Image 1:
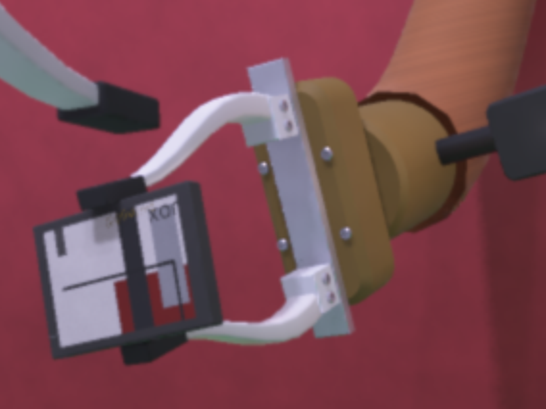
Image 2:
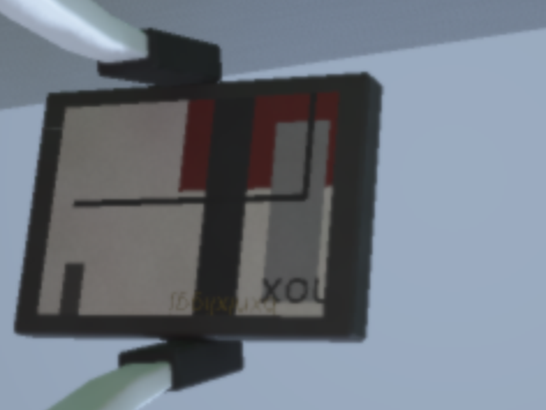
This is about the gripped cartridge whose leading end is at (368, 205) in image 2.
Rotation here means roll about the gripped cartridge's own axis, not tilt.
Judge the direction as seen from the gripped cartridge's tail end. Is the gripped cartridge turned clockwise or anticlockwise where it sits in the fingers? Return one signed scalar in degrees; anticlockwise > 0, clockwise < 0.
14
